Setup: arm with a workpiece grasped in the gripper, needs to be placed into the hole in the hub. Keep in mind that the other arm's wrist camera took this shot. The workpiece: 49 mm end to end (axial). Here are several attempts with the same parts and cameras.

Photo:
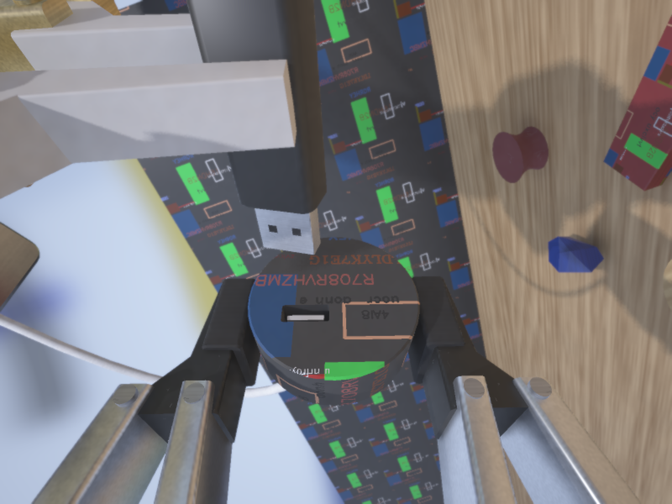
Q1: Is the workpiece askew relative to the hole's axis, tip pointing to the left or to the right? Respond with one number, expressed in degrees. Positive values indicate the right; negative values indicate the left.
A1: 1

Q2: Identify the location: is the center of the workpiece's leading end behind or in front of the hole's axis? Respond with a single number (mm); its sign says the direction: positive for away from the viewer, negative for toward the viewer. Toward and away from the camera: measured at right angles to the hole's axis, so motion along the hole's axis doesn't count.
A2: 3.6

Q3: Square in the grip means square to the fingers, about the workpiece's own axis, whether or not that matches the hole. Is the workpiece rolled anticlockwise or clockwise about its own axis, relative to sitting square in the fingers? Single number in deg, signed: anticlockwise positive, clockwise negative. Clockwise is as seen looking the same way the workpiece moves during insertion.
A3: -16

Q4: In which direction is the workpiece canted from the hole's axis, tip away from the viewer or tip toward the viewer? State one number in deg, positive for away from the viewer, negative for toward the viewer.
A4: -8

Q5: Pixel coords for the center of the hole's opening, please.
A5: (305, 313)

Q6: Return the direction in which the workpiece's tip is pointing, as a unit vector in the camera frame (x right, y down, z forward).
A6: [0.04, 0.77, 0.63]

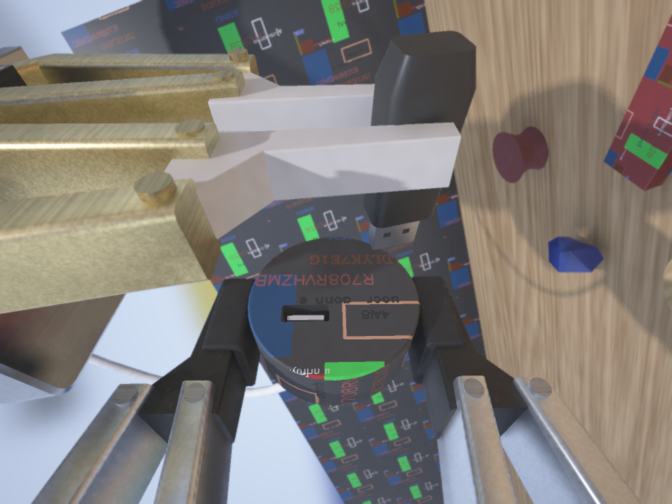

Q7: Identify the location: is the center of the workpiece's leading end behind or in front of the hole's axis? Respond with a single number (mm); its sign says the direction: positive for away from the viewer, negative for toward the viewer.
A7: 18.6

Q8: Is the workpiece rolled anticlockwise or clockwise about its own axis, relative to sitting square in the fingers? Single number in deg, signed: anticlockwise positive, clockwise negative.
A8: 14

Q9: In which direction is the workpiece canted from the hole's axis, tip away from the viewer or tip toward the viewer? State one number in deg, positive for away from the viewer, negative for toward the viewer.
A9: 7

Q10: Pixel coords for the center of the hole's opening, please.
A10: (305, 313)

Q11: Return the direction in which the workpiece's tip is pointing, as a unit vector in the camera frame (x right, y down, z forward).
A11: [-0.01, 0.60, 0.80]

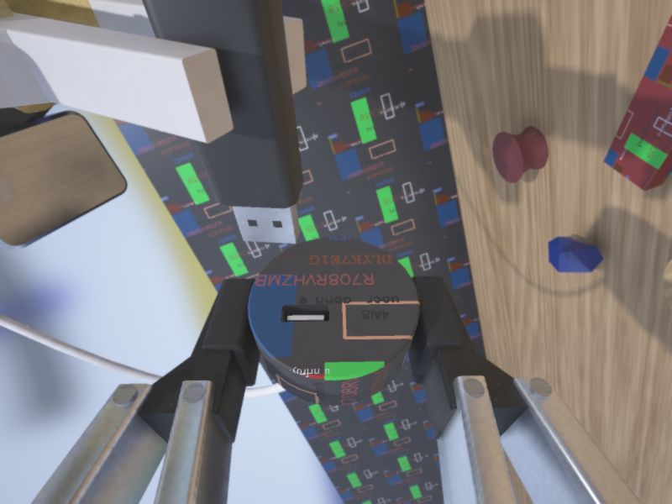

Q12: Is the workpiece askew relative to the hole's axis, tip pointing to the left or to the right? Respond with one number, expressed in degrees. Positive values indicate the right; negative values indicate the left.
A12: 2

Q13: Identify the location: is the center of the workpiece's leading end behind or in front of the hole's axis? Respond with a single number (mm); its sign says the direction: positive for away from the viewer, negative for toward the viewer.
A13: 6.6

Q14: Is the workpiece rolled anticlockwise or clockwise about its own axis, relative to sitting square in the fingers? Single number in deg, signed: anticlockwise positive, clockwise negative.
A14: 23

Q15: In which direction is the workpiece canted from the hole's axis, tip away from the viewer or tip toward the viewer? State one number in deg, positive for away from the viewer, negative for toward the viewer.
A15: 0

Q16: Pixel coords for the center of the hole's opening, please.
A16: (305, 313)

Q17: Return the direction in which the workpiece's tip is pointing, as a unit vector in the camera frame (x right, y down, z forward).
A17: [0.02, 0.69, 0.73]

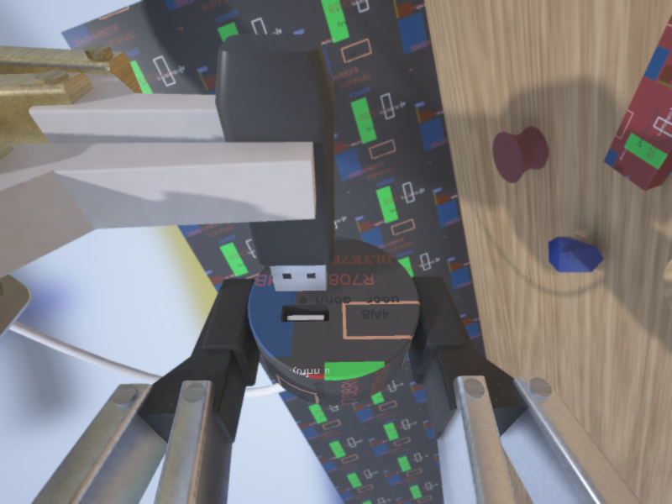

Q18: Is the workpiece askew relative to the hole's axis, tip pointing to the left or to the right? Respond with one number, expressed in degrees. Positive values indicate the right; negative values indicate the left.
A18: 0

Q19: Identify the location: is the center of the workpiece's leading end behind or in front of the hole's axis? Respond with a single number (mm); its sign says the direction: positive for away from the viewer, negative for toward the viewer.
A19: 0.0

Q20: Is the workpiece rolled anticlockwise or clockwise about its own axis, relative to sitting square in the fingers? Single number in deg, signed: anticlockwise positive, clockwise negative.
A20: 0

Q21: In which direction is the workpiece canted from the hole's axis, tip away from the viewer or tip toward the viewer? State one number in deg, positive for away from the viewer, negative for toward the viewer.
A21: 0

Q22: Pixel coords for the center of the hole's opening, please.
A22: (305, 313)

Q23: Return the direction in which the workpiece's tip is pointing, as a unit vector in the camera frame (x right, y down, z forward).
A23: [-0.01, 0.69, 0.73]

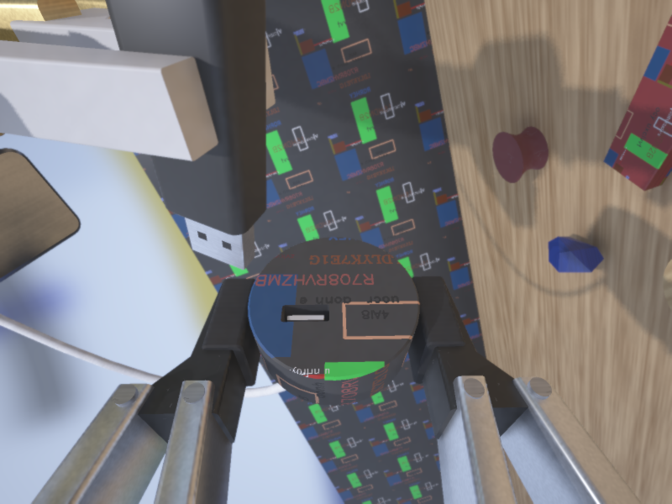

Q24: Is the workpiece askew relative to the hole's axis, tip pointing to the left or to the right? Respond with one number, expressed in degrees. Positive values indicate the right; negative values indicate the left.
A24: -8

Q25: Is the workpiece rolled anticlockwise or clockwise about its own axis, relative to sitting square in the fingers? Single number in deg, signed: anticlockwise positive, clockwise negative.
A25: 0

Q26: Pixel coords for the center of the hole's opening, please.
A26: (305, 313)

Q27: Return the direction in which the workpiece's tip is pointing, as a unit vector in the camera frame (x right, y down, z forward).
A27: [-0.16, 0.68, 0.72]

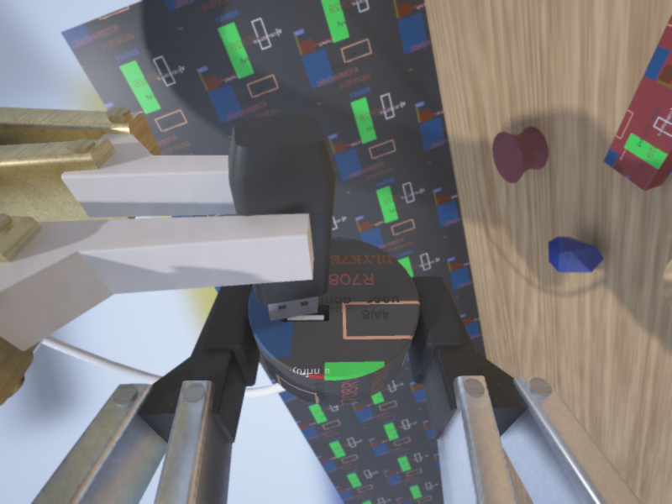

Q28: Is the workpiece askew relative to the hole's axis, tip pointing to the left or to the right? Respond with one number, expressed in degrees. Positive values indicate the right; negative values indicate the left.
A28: -3

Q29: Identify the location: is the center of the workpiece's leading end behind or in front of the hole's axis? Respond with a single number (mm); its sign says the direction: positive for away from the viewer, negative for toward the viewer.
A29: -0.3

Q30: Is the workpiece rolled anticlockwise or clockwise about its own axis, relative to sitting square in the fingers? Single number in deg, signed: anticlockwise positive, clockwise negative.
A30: 13

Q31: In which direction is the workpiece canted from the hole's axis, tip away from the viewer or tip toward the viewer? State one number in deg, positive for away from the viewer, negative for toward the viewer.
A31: 4

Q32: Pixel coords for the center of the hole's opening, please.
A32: (305, 313)

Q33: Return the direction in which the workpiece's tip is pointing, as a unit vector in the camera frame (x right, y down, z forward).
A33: [-0.07, 0.64, 0.76]

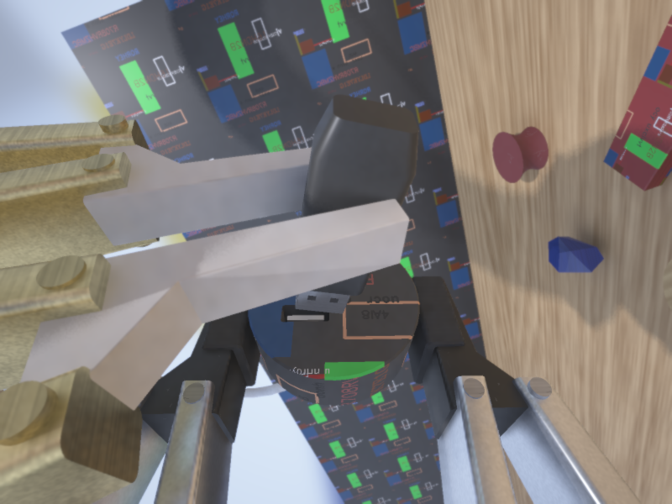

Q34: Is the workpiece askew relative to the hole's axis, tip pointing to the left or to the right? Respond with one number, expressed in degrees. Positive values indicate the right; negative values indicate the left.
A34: -11

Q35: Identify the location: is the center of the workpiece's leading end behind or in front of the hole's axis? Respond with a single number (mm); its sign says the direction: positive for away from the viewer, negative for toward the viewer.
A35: -1.5

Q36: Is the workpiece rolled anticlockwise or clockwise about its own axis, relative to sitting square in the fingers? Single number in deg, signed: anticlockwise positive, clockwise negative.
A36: -17

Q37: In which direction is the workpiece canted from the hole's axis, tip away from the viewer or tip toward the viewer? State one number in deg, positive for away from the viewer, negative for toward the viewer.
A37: 3

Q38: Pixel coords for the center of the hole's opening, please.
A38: (305, 313)

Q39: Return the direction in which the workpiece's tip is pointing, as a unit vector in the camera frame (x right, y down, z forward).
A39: [-0.20, 0.66, 0.73]
